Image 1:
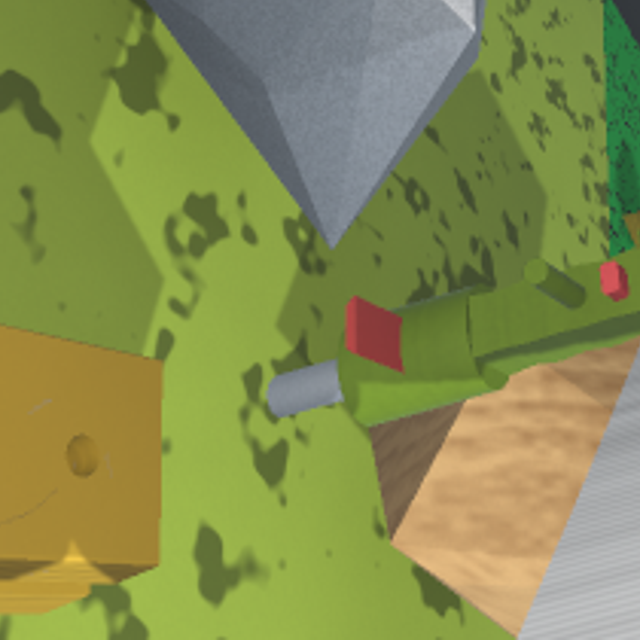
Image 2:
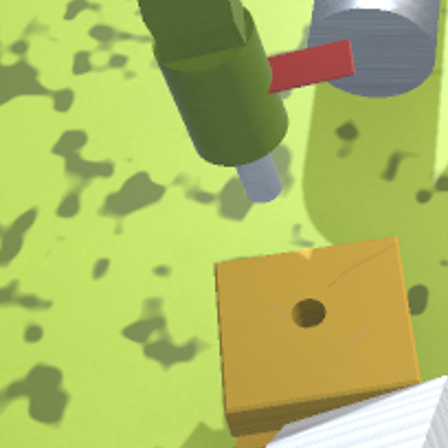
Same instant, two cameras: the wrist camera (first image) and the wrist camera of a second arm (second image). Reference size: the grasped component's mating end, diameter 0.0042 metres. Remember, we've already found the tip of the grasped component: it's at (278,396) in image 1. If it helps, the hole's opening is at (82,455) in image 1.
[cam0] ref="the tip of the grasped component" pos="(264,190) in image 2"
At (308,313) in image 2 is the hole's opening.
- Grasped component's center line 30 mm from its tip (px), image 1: (545,320)
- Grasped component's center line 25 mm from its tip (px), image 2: (199,26)
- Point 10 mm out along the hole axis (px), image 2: (298,267)
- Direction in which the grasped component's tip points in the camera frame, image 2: [0.17, 0.63, 0.76]
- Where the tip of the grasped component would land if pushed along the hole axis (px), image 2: (291,304)
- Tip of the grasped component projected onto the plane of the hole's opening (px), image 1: (97,474)
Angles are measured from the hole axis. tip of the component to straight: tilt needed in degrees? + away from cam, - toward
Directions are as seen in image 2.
+5°
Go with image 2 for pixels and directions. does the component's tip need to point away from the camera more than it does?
yes
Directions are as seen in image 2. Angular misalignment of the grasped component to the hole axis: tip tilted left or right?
Right
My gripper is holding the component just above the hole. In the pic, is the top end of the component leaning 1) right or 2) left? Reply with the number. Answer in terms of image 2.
2
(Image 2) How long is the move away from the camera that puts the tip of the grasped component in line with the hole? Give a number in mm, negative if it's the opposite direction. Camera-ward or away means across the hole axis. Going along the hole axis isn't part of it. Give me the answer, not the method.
-2
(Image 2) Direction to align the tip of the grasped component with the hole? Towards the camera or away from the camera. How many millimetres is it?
Towards, 2 mm
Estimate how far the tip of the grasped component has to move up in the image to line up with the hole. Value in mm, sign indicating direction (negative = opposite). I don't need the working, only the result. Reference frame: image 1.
2
